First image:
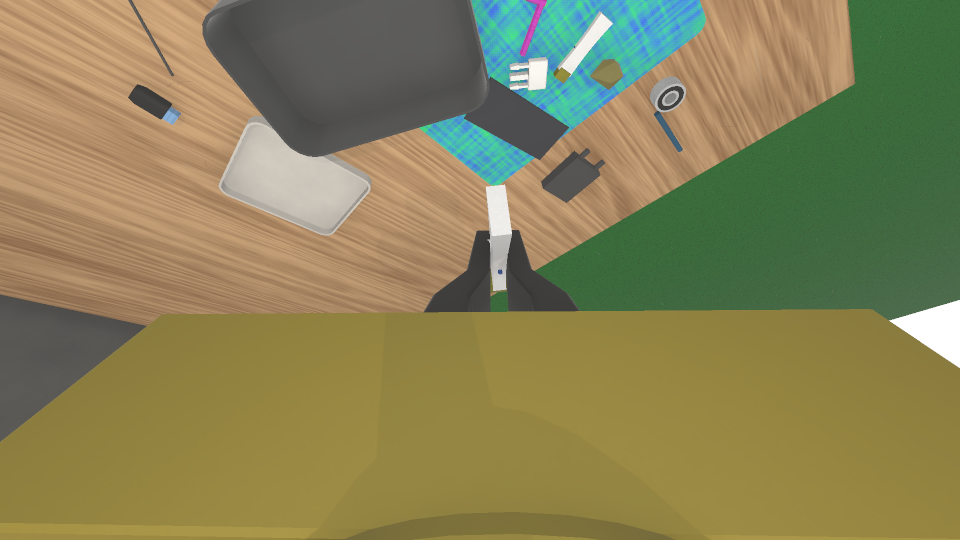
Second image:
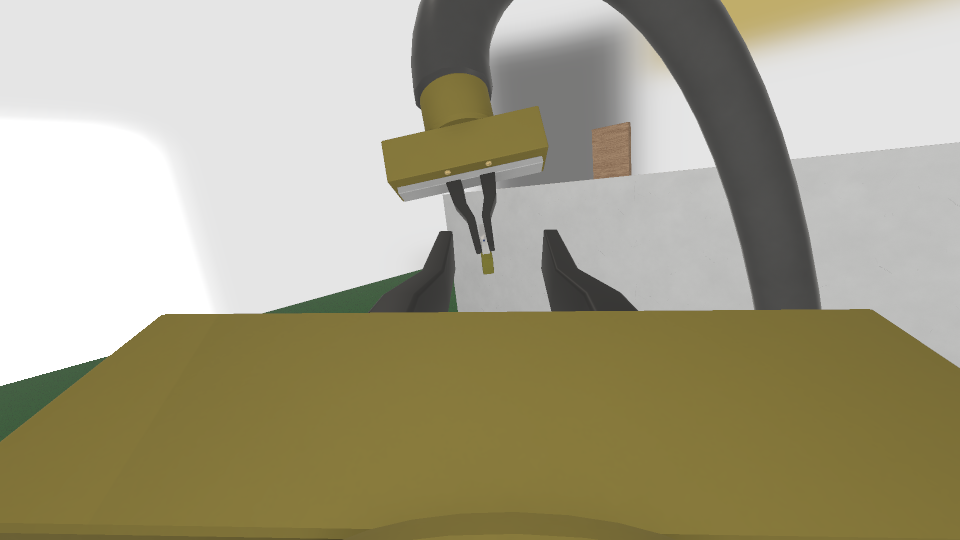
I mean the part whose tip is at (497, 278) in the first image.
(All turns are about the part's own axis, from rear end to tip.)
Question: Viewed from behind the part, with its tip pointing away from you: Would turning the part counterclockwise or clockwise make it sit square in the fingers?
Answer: clockwise
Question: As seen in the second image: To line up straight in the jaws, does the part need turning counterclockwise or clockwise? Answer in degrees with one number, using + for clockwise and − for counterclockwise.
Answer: -6
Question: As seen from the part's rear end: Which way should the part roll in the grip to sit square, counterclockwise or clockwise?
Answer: clockwise
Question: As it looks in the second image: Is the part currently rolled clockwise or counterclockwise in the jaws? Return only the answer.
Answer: clockwise
